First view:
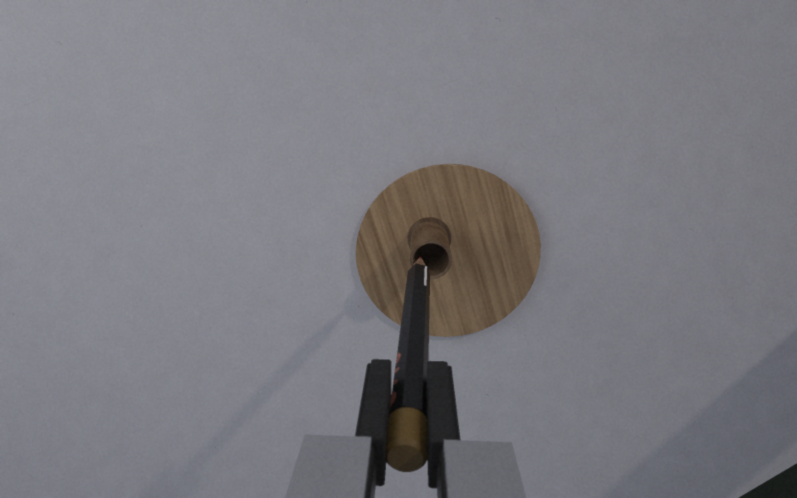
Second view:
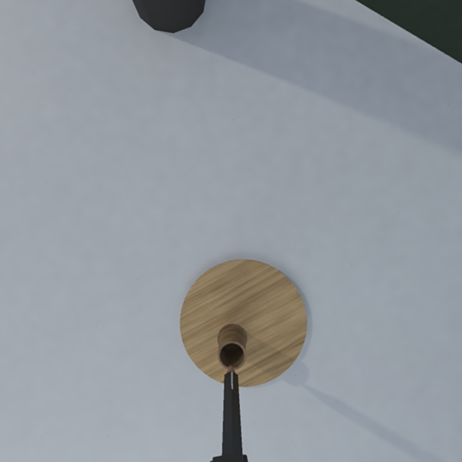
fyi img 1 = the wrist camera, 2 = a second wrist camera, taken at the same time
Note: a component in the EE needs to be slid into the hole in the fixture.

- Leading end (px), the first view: [420, 258]
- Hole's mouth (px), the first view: [431, 260]
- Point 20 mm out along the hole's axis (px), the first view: [432, 276]
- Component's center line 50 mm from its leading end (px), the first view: [416, 305]
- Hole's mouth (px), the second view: [232, 355]
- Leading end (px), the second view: [230, 364]
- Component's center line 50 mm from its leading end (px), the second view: [231, 407]
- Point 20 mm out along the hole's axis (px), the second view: [231, 368]
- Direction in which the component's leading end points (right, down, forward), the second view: [-0.01, -0.04, 1.00]
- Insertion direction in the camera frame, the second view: [0.01, 0.00, 1.00]
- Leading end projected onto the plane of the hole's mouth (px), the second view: [230, 363]
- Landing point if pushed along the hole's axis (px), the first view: [420, 256]

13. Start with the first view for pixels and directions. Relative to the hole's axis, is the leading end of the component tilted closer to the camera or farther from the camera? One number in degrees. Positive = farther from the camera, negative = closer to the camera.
0

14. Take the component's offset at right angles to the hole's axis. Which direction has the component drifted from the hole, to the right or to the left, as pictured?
It has drifted to the left.

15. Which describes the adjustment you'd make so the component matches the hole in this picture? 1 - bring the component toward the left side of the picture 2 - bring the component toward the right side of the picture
2

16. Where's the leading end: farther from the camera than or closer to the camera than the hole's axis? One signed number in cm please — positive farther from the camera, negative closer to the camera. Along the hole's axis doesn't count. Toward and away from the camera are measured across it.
-0.24

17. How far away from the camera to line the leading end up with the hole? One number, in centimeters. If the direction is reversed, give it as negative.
0.24

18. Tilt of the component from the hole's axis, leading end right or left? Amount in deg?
Right, 2°

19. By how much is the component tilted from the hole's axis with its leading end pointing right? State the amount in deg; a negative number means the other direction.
2
